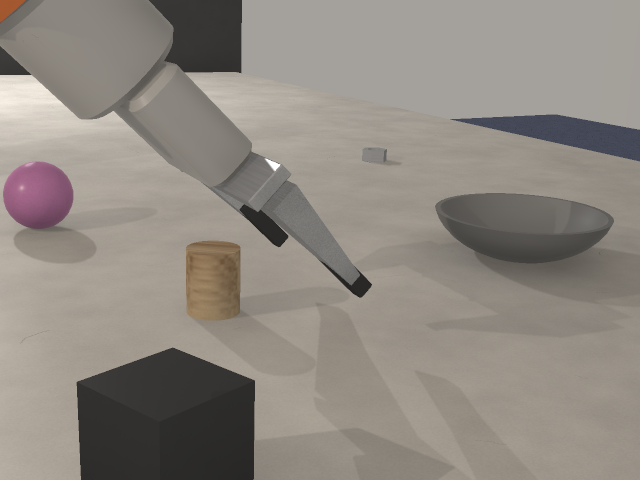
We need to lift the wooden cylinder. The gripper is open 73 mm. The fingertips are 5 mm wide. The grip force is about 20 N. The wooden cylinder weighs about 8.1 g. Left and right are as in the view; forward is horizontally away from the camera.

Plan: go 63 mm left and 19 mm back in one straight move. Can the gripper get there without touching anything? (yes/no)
yes
